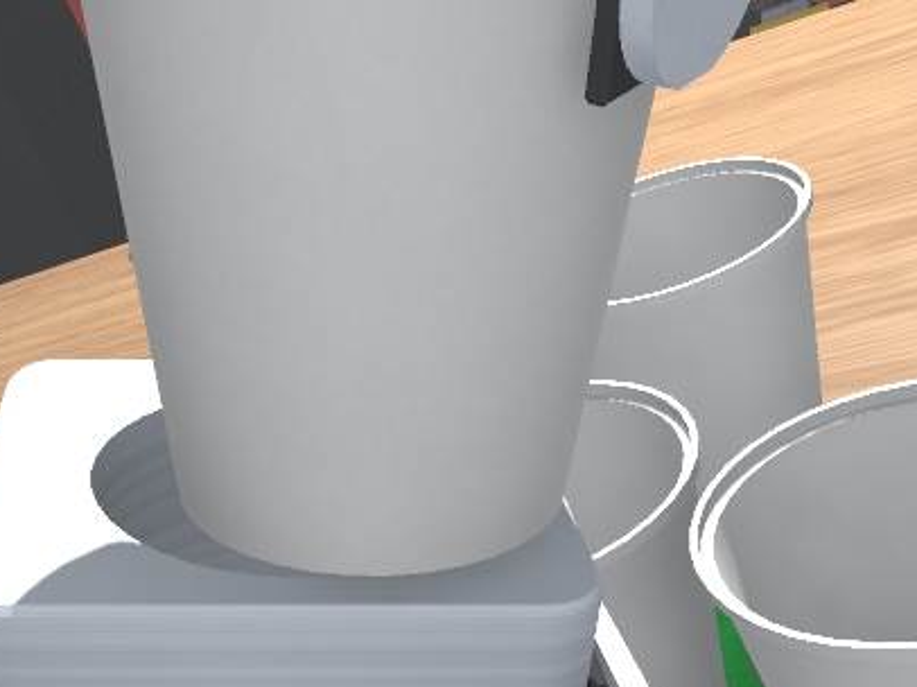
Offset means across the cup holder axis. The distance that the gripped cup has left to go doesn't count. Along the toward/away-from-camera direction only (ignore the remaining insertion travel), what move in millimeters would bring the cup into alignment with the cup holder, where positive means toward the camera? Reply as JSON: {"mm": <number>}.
{"mm": -3.5}

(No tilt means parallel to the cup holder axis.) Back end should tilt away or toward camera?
toward

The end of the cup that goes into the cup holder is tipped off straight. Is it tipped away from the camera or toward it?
toward

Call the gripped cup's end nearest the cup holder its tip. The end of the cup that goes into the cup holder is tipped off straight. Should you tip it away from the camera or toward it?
away

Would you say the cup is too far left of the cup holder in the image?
No

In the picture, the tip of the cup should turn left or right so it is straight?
left

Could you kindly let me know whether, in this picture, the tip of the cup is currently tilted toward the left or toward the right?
The tip is tilted toward the right.
